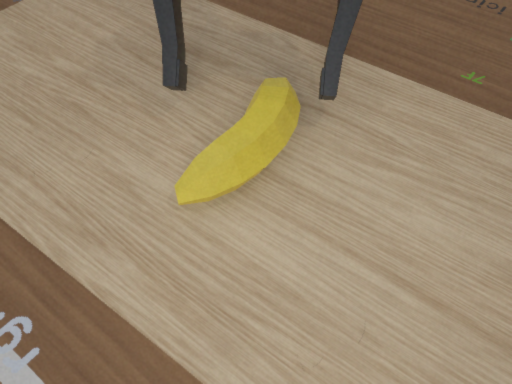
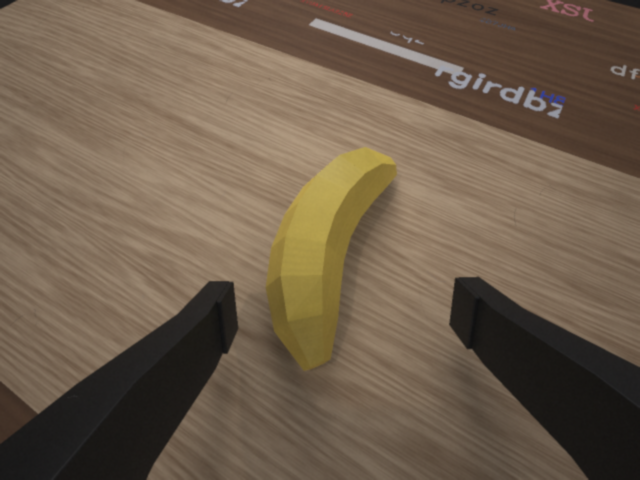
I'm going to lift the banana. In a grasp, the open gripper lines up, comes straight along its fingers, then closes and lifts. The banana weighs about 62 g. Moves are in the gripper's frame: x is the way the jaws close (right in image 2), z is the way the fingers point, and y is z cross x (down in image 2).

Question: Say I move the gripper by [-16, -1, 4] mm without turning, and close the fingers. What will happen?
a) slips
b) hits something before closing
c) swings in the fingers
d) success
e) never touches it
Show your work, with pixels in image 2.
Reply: Open fingertips: [201, 299] and [410, 296]
Their height above the table: 13 mm
Way in: clear.
The fingers overlap it by 16 mm from their tips.
Width at the pads: 29 mm
Once gripped, the pads press on it about 15° from head-on.
Weight: about 62 g
Center of mass: [326, 230]
The pads can hold that.
Answer: d
